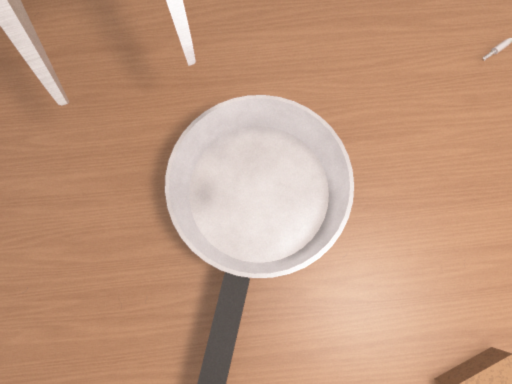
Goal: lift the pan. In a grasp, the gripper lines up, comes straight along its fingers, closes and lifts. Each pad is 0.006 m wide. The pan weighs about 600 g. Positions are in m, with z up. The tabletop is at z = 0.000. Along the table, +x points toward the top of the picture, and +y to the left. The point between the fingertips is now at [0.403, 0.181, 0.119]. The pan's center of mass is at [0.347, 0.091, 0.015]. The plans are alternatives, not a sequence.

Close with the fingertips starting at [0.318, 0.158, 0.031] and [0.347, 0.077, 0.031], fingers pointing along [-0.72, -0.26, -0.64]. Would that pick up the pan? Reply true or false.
false

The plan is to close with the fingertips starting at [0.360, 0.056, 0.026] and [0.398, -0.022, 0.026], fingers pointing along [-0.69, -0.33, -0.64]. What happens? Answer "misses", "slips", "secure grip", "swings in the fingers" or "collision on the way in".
swings in the fingers
